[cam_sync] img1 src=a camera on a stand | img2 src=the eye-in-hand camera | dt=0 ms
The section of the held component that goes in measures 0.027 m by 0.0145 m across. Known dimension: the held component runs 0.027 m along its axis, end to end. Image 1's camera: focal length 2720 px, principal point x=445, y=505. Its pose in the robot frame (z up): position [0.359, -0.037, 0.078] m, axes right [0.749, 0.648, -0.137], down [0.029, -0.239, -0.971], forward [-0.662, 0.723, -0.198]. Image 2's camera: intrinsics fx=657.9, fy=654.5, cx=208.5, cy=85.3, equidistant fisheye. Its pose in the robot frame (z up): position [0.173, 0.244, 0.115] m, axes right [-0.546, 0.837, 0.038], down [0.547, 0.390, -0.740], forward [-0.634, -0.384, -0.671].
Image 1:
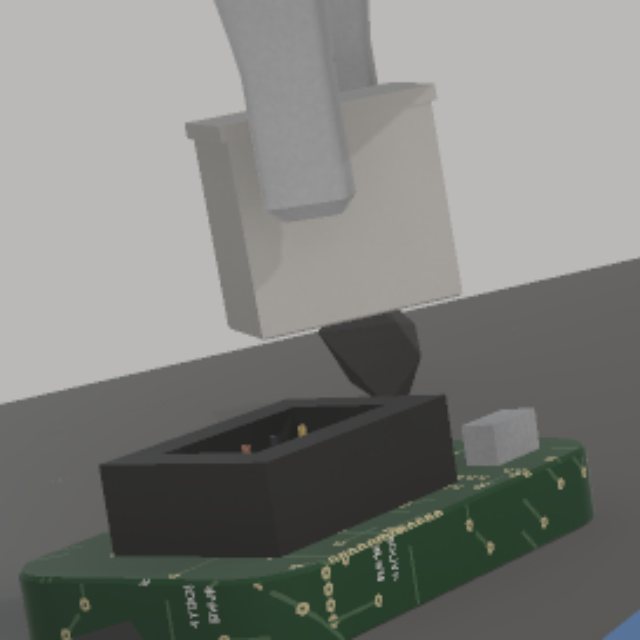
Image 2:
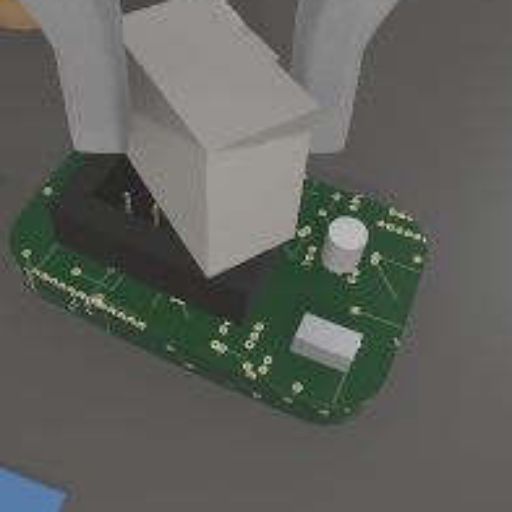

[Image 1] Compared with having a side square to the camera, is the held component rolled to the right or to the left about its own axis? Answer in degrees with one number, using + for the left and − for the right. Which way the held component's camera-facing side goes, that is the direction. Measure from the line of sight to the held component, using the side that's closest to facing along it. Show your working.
Across its leading end, its midline runs from x=245, y=335 to x=442, y=290
Square to the camera, that would run from x=240, y=330 to x=449, y=294
So it's rolled about 18° to the right
Answer: -18

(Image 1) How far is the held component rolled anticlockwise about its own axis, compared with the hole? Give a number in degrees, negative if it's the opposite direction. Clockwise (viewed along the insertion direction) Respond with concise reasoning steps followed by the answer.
Across its leading end, its midline runs from x=245, y=335 to x=442, y=290
Matched to the hole, that would run from x=282, y=337 to x=404, y=289
So it's rolled about 35° clockwise
Answer: -35

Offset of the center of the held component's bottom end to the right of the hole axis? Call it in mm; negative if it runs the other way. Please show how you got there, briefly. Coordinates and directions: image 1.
Leading end at x=345, y=312, hole at x=276, y=428
Gap along the axis ≈ 13.1 mm
Pushed straight in, it lands at x=359, y=413
Its miss has a component of 84.9 px to the right
Scale that way ≈ 7.81 px/mm
Offset = 84.9 / 7.81 = 10.9 mm
Answer: 10.9

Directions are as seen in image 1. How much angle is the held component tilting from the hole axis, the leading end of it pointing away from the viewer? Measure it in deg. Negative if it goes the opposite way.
2

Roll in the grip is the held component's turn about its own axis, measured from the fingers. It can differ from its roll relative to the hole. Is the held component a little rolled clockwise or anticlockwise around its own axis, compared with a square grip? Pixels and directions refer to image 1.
Anticlockwise

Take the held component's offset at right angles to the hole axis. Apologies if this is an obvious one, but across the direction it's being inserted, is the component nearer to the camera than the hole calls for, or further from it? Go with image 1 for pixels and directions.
further

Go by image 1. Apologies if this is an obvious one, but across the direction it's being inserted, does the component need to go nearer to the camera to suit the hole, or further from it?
nearer
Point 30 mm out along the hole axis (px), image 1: x=240, y=194
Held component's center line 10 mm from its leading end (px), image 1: x=331, y=235
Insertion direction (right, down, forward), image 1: [0.14, 0.97, 0.20]
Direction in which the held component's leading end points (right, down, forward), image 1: [0.16, 0.96, 0.23]
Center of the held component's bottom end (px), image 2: x=205, y=195
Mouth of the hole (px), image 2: x=178, y=195
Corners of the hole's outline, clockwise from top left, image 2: x=133, y=141, x=266, y=194, x=230, y=256, x=90, y=195
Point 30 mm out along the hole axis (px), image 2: x=179, y=68
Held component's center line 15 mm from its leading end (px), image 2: x=205, y=126
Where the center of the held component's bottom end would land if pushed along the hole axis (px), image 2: x=203, y=242

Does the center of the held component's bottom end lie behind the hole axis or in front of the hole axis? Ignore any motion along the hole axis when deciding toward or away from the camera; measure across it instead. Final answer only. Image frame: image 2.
In front

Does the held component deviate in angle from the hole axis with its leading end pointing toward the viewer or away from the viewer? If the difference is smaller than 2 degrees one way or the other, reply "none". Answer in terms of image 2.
none

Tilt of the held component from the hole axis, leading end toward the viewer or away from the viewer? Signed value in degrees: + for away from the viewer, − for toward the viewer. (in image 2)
-1

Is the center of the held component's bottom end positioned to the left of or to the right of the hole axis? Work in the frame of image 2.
Right

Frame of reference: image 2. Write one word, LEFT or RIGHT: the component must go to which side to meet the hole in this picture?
LEFT
